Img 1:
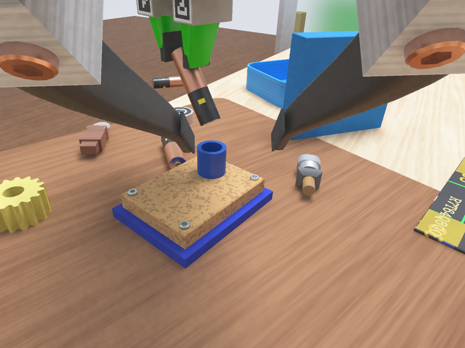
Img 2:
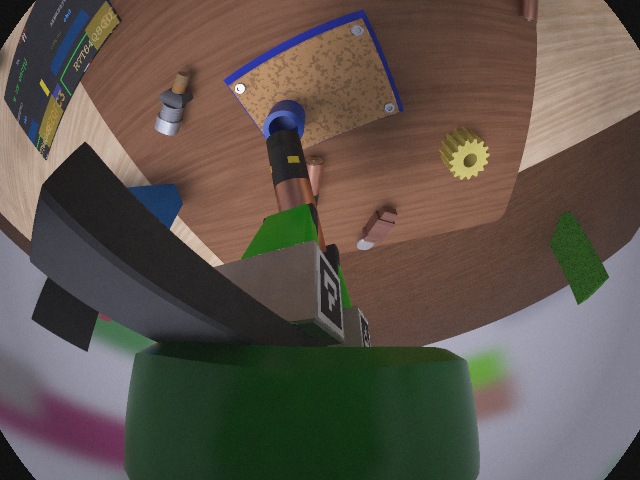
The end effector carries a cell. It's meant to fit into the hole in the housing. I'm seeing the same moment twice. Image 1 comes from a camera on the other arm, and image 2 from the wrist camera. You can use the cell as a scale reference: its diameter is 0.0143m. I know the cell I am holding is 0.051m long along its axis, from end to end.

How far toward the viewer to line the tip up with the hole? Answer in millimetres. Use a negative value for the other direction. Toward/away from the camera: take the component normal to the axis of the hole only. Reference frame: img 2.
-4.9
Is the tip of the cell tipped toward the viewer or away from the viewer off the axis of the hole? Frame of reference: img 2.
Toward
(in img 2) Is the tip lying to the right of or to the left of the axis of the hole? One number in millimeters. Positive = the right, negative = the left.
+1.0
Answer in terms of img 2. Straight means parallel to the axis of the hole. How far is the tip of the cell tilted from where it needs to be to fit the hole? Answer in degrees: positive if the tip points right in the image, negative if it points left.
-22°
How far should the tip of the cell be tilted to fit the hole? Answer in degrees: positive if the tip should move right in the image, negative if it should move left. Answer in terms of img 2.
+22°
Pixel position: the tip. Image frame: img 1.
[210, 122]
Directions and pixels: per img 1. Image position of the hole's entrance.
[211, 147]
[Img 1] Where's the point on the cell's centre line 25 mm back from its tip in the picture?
[195, 86]
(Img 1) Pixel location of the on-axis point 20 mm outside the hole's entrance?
[211, 120]
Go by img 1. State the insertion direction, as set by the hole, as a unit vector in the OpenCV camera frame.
[-0.04, 0.85, 0.53]
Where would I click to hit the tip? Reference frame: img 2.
[282, 139]
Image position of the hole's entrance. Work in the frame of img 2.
[283, 129]
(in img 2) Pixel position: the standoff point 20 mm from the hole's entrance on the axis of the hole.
[278, 147]
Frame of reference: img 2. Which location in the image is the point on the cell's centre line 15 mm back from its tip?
[289, 169]
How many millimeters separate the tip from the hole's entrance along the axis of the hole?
20.9 mm
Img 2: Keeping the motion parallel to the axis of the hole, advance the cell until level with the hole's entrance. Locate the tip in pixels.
[287, 121]
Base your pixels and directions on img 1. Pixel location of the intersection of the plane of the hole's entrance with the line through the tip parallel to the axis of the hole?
[210, 150]
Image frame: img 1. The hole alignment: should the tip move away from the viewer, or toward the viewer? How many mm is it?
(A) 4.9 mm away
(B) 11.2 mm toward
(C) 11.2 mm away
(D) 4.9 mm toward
A
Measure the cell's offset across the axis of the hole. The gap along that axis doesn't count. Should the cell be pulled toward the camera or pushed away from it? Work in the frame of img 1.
pushed
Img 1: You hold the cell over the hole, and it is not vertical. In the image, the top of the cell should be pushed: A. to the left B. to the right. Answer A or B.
B
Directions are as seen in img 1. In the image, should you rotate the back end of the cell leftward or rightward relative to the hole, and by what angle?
Rightward, 23°
